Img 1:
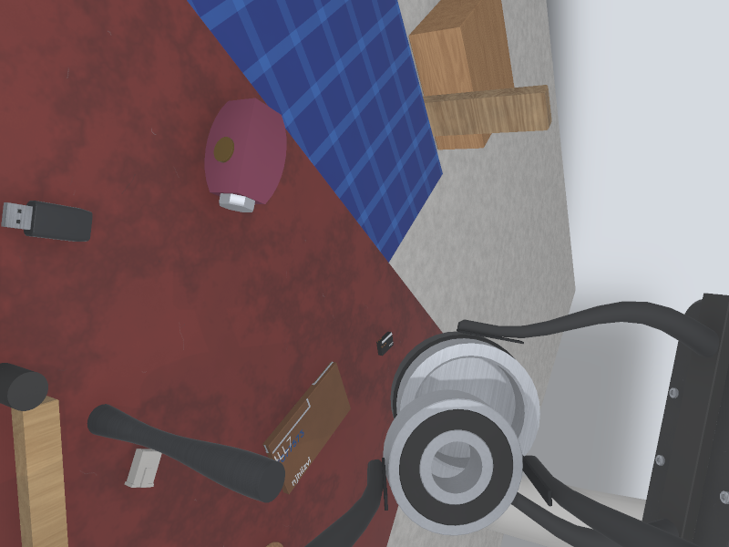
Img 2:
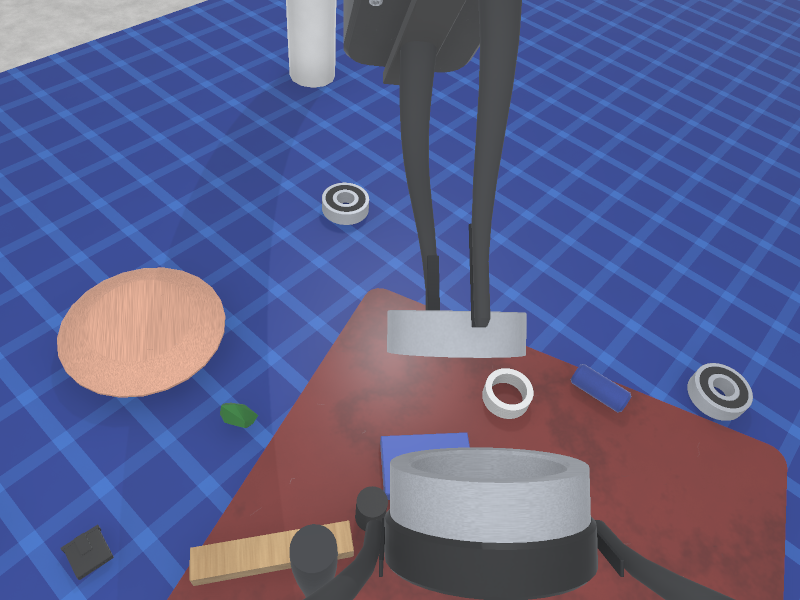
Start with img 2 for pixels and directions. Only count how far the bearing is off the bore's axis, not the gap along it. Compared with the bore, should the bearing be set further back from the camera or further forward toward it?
Further forward
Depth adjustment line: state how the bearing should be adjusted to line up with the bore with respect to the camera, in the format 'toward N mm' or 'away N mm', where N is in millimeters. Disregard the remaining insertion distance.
toward 13.0 mm
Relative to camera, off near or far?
Far
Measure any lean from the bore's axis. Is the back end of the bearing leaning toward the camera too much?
Yes
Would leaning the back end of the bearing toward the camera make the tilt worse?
Yes
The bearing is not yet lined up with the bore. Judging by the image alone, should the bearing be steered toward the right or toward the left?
Toward the right
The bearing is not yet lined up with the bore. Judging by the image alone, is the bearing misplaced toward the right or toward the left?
Toward the left
